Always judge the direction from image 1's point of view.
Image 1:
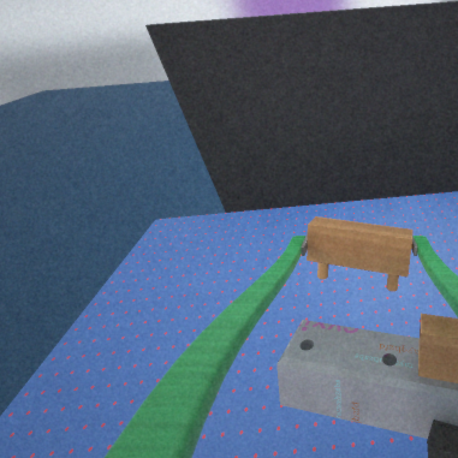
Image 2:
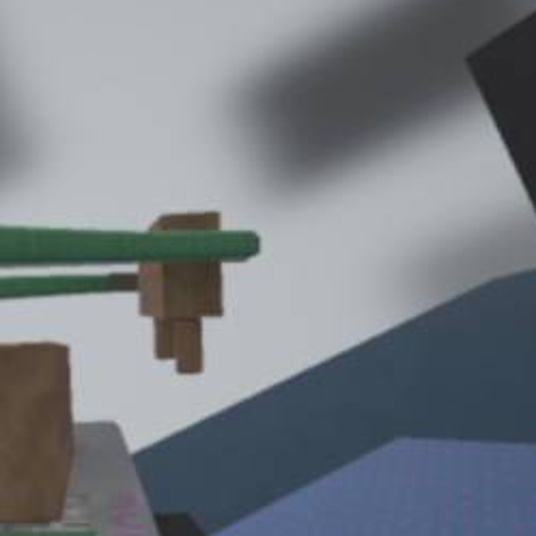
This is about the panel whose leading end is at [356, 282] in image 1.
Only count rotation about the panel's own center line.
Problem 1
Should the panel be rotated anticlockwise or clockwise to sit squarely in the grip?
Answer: anticlockwise
